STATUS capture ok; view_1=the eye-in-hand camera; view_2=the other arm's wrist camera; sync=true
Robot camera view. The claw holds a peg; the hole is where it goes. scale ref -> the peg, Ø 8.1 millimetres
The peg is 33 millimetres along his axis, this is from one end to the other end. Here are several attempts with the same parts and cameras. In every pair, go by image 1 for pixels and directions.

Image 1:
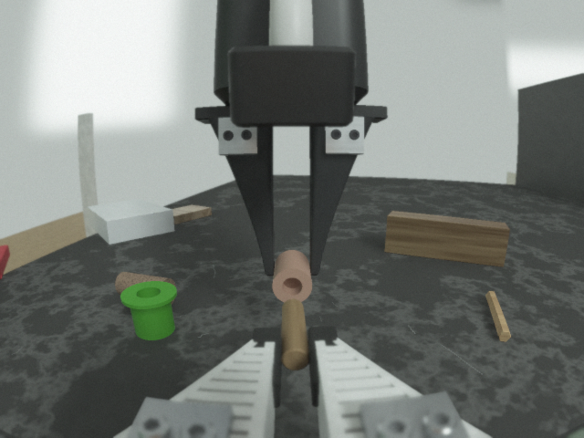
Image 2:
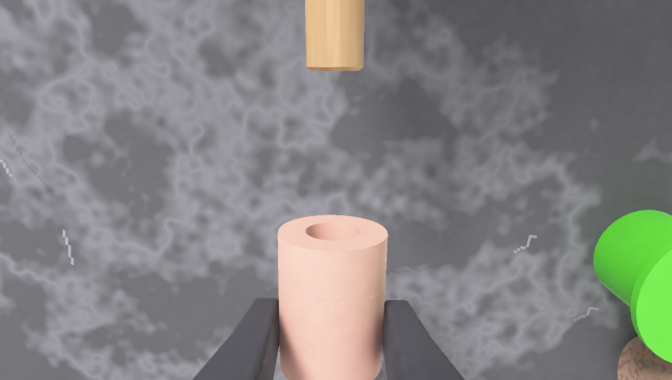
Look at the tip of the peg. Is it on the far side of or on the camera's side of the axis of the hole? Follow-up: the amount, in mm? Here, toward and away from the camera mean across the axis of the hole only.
3.7 mm to the camera's side
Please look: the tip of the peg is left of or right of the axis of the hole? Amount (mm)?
0.1 mm right
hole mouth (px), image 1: [292, 286]

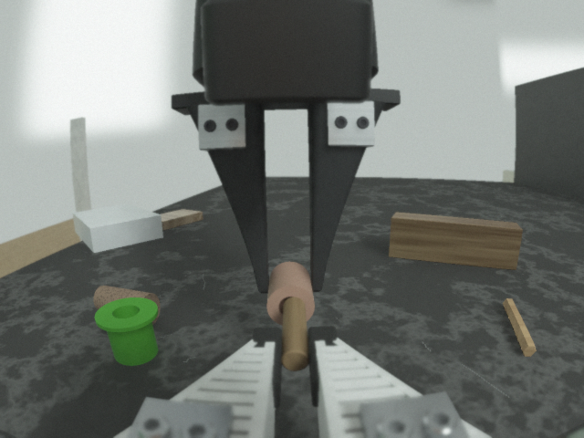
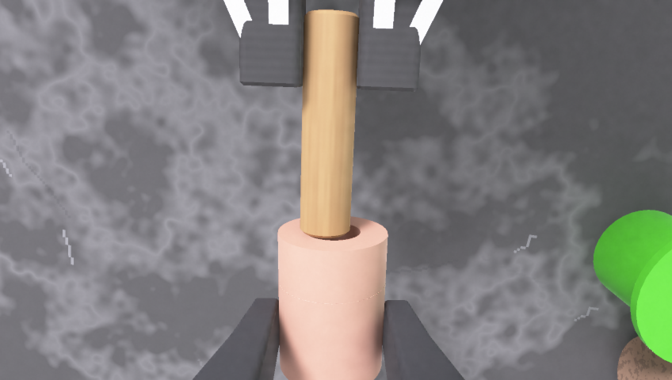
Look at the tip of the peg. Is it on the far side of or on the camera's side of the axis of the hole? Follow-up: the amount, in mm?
0.6 mm to the camera's side
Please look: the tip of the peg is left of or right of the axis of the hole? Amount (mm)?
1.3 mm right
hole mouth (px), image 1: [290, 307]

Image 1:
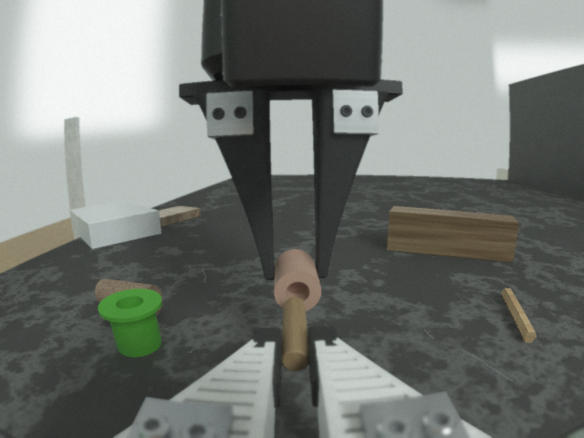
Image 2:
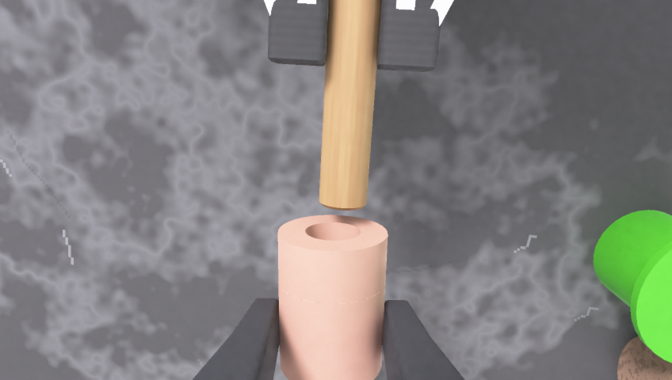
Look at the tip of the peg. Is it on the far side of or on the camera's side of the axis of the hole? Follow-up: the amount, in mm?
3.7 mm to the far side
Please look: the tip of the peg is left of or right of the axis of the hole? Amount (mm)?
1.9 mm left
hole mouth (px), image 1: [297, 292]

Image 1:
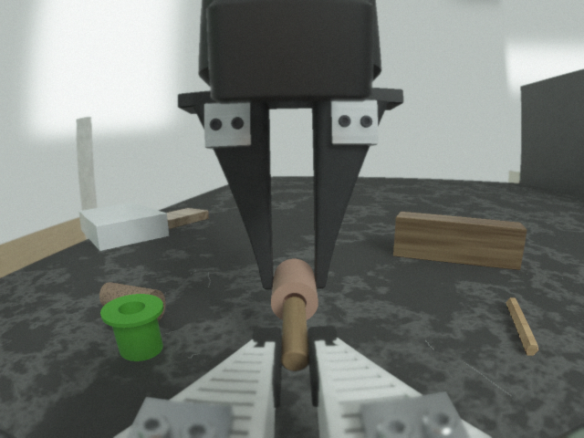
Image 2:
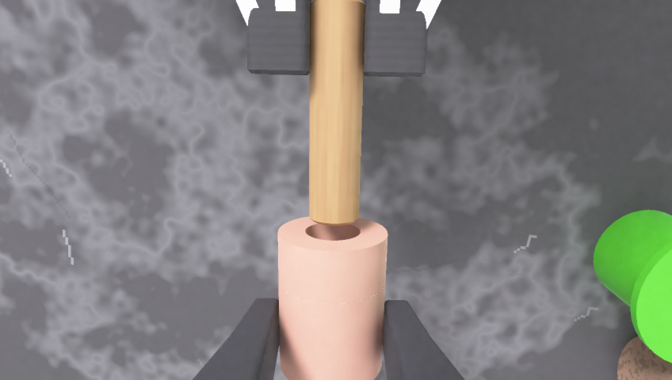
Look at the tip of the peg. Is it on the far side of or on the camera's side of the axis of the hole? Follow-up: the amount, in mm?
0.1 mm to the camera's side
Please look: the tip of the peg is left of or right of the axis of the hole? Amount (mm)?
0.1 mm left
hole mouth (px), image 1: [294, 303]
